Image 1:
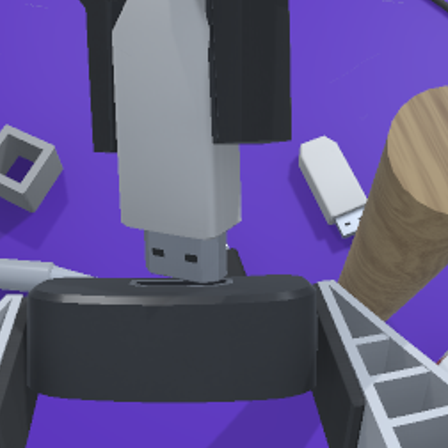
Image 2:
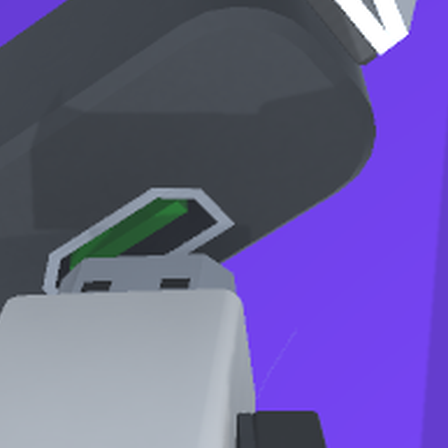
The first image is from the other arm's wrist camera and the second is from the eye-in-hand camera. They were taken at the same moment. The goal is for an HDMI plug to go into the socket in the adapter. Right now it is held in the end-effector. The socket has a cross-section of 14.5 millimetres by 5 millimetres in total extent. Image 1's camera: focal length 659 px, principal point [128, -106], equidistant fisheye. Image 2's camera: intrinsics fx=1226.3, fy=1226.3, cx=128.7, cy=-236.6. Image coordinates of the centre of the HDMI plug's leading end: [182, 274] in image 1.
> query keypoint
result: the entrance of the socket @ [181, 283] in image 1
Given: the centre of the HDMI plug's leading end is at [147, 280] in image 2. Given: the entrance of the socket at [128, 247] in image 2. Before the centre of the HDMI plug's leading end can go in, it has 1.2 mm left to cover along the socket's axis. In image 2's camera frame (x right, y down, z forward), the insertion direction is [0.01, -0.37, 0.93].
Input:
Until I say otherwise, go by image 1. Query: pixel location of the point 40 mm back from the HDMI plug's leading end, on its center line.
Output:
[172, 37]
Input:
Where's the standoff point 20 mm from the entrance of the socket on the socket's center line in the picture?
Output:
[179, 164]
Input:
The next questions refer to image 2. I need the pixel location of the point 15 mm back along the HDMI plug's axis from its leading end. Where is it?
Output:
[115, 405]
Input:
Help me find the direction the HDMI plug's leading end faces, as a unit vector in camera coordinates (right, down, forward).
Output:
[0.16, -0.16, 0.97]
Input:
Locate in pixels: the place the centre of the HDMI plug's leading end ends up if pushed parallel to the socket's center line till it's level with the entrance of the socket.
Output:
[147, 269]
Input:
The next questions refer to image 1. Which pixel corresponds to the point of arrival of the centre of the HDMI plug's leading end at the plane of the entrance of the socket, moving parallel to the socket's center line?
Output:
[182, 280]
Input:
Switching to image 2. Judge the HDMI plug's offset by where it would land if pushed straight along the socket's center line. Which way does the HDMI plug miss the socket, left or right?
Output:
right
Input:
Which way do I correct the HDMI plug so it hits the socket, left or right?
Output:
left
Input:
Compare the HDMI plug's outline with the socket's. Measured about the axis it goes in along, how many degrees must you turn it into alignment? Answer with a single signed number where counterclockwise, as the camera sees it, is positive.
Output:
+30 degrees
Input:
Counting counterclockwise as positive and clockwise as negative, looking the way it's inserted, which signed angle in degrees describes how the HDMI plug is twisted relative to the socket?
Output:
-30°
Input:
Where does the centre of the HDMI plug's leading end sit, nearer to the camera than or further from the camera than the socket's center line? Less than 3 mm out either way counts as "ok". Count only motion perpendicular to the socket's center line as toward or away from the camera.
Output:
ok
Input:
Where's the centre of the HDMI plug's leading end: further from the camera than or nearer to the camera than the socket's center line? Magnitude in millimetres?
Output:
further, 2.2 mm
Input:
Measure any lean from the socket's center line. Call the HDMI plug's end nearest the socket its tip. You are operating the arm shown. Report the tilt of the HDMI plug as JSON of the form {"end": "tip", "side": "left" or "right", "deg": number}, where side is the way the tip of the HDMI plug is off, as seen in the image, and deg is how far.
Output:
{"end": "tip", "side": "right", "deg": 9}
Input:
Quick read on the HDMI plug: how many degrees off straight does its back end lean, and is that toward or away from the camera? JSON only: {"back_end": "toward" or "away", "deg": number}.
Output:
{"back_end": "toward", "deg": 12}
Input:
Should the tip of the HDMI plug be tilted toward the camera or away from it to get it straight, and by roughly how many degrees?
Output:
Toward the camera, 12°
